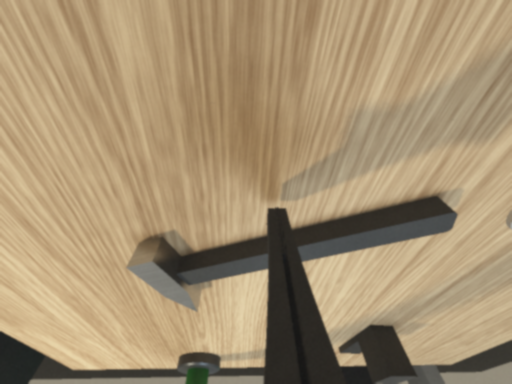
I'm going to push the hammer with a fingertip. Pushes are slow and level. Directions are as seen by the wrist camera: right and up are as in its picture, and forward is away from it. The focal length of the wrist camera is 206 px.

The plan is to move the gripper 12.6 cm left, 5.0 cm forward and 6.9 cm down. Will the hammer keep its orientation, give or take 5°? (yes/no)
no

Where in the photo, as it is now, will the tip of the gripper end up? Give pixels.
[147, 277]

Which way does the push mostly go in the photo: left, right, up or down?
left

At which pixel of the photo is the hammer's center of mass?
[186, 270]

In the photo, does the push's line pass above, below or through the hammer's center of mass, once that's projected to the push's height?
Above it
